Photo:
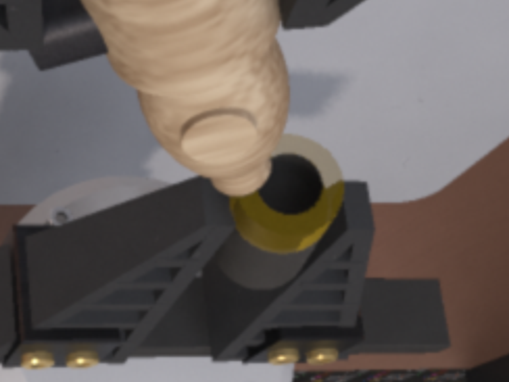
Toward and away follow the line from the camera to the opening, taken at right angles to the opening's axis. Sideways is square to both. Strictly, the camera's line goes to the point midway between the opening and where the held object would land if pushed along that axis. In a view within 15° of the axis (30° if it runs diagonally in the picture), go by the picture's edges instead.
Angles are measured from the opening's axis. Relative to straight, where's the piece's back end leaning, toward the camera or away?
It's leaning away from the camera.

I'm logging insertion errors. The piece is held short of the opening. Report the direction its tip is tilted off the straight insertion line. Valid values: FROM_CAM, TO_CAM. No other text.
TO_CAM

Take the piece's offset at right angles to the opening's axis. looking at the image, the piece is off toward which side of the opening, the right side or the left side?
the left side

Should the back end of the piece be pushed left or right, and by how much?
Right, 21°

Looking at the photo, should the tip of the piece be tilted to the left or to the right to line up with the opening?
To the left.

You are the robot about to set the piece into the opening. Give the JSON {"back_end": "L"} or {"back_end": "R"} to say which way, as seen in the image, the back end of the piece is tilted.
{"back_end": "L"}

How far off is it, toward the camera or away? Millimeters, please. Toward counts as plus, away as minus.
+4 mm
